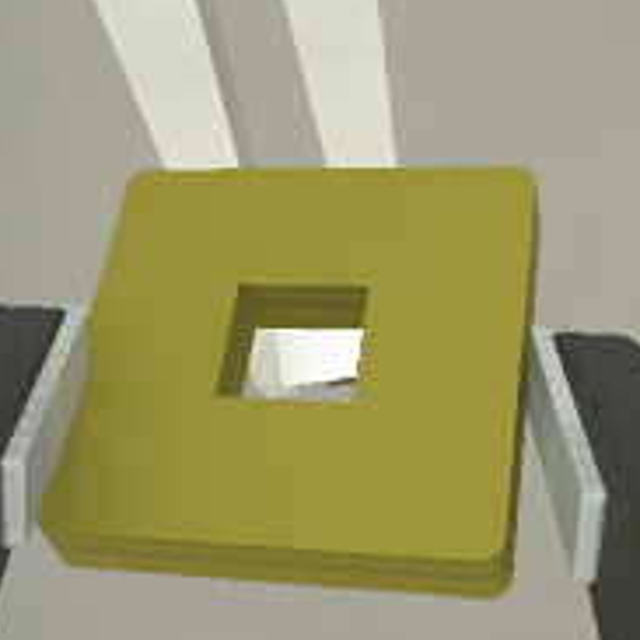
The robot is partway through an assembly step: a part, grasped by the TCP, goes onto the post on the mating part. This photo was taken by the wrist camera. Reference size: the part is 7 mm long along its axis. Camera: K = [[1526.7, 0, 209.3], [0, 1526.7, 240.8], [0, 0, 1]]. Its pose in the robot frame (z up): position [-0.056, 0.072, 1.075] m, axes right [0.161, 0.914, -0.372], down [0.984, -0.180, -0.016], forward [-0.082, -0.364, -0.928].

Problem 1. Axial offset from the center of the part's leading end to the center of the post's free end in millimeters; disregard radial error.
Can't tell exactly from nearly end-on: roughly 3 to 18 mm. A side view would settle it.
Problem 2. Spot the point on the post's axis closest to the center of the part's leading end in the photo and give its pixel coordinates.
(303, 335)
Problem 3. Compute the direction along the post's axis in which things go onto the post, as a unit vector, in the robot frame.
[0.02, -0.22, -0.97]
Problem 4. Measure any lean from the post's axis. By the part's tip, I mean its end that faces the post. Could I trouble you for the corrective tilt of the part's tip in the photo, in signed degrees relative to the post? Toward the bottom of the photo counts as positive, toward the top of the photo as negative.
-33°
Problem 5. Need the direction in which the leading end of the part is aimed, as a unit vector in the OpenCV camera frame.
[0.24, 0.61, 0.76]
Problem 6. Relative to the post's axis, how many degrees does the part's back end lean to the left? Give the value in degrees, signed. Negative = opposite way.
6
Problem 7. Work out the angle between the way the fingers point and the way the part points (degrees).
58
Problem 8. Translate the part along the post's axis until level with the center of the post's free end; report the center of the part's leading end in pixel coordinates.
(323, 382)
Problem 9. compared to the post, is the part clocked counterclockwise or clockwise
clockwise
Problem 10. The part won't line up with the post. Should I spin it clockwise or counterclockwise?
Spin it 12° counterclockwise.
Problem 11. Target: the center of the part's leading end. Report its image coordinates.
(308, 384)
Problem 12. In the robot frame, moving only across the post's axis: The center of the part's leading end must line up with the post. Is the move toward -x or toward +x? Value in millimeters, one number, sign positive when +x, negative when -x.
-4
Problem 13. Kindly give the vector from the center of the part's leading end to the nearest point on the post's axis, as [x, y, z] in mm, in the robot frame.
[-4.2, 0.3, -0.2]
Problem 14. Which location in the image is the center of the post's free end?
(319, 338)
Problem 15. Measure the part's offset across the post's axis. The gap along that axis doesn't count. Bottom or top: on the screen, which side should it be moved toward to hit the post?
top
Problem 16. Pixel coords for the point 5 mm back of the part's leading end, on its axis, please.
(297, 352)
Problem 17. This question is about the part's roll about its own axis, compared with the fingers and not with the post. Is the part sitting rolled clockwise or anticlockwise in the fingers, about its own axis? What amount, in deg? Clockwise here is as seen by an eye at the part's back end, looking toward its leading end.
7° clockwise
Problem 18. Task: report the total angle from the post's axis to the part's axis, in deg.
34
